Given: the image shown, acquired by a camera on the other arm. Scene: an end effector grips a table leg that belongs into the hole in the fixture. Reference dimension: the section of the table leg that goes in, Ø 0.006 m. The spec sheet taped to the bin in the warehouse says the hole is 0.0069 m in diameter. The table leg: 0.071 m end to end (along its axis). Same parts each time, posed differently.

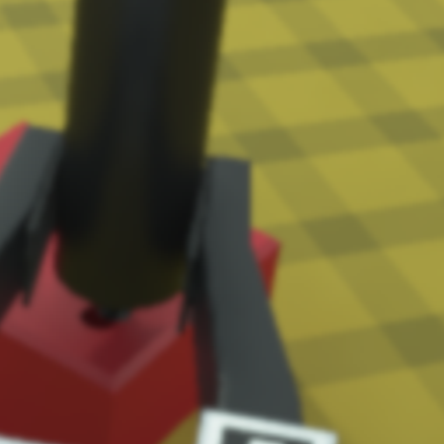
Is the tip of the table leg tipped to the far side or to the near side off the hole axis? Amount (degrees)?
0 degrees
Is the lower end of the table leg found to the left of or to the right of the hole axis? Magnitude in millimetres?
right, 2.8 mm
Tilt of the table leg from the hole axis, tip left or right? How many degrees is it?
0 degrees
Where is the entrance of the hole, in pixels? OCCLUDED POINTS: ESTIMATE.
(99, 317)
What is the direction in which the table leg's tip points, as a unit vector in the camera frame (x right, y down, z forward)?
[-0.08, 0.84, 0.53]

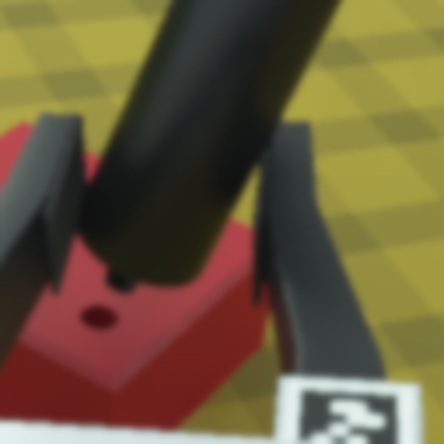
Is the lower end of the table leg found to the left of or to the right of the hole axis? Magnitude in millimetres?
right, 2.8 mm
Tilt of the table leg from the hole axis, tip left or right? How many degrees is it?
left, 16 degrees
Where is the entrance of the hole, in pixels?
(99, 317)
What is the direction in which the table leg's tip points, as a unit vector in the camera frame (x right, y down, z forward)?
[-0.34, 0.78, 0.52]

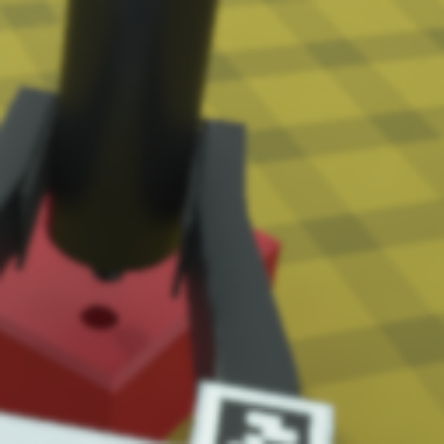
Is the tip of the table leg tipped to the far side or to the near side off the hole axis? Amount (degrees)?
far side, 2 degrees
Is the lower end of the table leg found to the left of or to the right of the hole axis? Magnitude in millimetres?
right, 0.6 mm
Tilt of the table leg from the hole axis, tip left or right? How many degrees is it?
left, 1 degree
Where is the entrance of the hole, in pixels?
(99, 317)
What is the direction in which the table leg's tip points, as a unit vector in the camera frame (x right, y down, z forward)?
[-0.09, 0.82, 0.57]

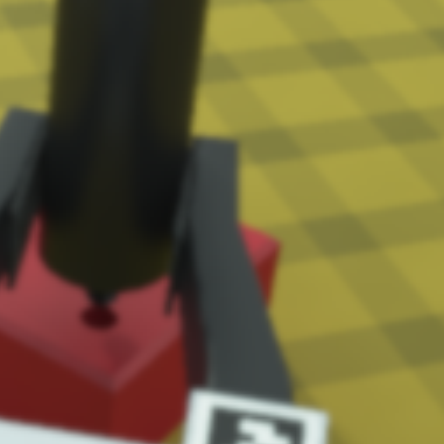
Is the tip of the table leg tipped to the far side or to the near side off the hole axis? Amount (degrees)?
0 degrees
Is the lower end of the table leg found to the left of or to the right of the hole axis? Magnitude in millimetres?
0.0 mm
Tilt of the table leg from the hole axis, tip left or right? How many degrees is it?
0 degrees
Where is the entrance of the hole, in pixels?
(99, 317)
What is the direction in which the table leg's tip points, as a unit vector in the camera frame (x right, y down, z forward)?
[-0.08, 0.84, 0.53]

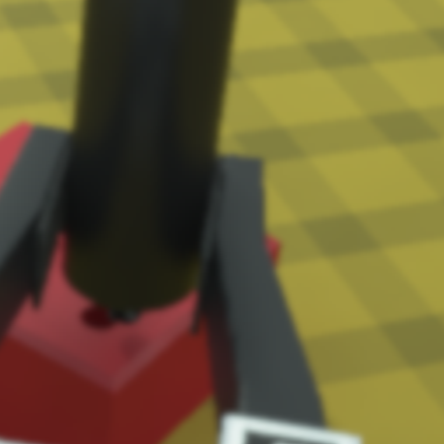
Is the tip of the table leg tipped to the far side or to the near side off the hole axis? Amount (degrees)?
0 degrees
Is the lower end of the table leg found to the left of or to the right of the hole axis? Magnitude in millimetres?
right, 4.3 mm
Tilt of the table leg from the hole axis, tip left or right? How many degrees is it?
0 degrees
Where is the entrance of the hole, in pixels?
(99, 317)
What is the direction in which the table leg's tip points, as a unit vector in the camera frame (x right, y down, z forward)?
[-0.08, 0.84, 0.53]

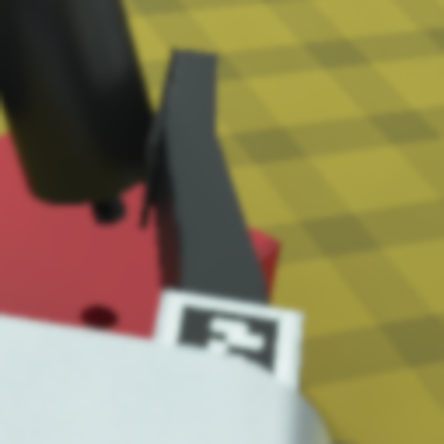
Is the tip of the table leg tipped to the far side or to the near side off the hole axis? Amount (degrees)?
near side, 3 degrees
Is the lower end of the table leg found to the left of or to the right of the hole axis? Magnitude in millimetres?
right, 0.2 mm
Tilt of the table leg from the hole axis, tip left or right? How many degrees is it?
right, 20 degrees
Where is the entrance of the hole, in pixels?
(99, 317)
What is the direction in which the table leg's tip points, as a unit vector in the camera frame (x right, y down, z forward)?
[0.26, 0.85, 0.45]

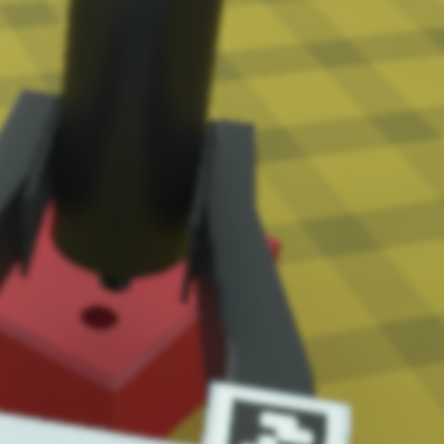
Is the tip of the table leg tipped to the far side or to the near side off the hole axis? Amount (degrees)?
0 degrees
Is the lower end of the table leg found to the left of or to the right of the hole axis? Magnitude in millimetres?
right, 2.1 mm
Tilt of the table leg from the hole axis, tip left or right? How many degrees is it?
0 degrees
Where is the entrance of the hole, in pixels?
(99, 317)
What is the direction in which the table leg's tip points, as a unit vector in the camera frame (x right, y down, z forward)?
[-0.08, 0.84, 0.53]

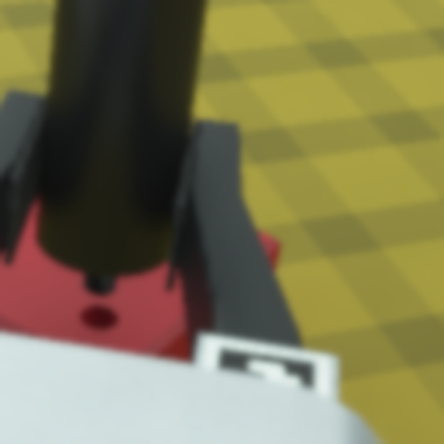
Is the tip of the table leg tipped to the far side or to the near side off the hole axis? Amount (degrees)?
near side, 4 degrees
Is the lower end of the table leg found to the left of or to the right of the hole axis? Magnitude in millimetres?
left, 0.5 mm
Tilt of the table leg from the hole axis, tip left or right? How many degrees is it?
0 degrees
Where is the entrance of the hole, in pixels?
(99, 317)
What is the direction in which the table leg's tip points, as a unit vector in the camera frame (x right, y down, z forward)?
[-0.09, 0.87, 0.48]
